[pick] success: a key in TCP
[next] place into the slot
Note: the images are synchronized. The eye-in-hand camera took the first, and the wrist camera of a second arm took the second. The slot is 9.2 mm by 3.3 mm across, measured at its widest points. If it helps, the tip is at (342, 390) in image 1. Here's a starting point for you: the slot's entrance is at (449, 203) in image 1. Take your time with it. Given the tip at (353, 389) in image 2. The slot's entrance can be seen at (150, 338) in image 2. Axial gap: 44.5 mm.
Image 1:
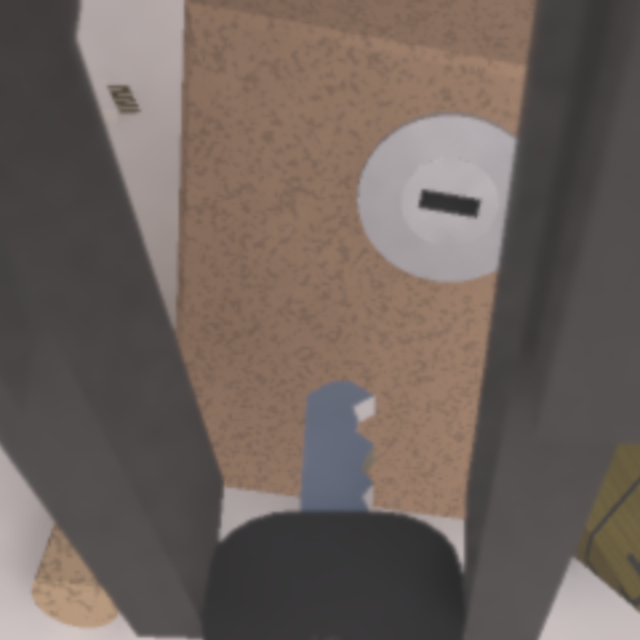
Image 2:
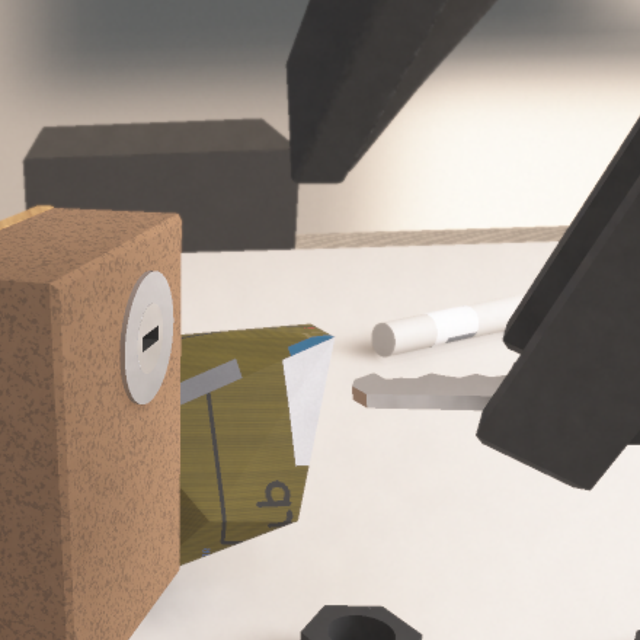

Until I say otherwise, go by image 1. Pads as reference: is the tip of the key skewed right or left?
Left
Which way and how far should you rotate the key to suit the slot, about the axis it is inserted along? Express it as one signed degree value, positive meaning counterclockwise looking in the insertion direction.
-8°
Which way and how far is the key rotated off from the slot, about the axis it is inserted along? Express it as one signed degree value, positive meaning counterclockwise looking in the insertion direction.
+8°
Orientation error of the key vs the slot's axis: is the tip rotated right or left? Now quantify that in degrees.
2 degrees left
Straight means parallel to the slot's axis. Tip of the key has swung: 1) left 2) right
1
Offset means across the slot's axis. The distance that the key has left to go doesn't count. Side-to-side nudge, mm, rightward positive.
13.7 mm
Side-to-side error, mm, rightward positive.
-13.7 mm
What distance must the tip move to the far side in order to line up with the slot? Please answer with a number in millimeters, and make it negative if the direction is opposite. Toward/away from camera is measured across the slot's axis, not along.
0.6
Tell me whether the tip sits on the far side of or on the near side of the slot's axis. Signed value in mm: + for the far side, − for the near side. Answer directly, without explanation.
-0.6
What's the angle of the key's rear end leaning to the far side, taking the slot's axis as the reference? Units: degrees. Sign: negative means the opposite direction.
-5
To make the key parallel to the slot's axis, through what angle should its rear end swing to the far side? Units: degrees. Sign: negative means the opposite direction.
5
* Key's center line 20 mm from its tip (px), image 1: (339, 491)
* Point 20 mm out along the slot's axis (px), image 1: (449, 283)
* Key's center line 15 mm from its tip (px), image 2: (441, 390)
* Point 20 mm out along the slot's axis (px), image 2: (243, 347)
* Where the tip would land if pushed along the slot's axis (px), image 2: (125, 364)
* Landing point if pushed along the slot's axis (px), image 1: (358, 195)
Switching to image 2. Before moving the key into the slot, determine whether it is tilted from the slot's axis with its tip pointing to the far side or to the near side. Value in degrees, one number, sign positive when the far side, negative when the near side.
0
